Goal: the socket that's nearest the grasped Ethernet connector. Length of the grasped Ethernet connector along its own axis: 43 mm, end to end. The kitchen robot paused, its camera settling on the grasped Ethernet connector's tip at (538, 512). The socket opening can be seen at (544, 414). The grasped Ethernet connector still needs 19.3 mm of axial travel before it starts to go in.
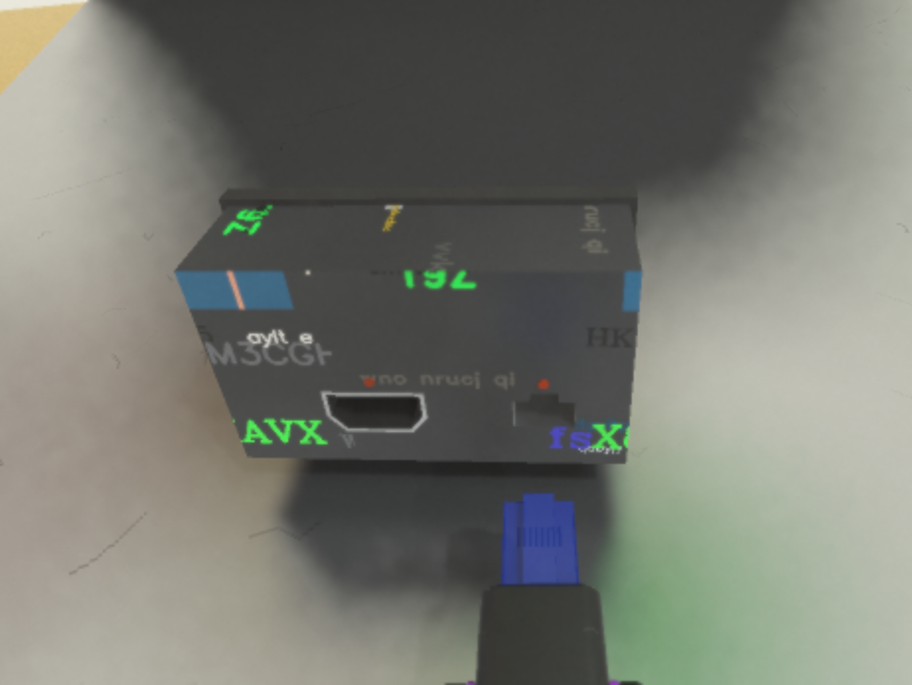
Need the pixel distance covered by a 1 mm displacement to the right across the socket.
5.2
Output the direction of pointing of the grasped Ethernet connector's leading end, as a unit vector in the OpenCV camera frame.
[0.00, -0.53, 0.85]
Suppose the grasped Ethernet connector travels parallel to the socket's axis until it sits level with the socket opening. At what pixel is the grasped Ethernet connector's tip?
(540, 421)
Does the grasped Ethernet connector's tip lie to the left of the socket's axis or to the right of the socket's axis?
left
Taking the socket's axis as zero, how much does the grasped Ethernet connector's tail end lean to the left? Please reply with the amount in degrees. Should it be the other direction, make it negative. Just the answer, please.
-2
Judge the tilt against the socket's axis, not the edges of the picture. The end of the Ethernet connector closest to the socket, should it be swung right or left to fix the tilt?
It should be swung right.
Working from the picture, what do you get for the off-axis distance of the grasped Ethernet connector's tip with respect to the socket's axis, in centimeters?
0.2 cm
